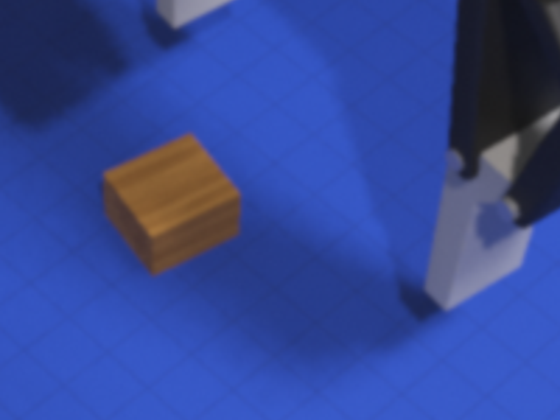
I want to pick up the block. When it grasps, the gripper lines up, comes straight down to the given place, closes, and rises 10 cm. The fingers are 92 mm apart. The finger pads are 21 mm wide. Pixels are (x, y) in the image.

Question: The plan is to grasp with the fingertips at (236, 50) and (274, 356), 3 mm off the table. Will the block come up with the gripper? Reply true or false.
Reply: false
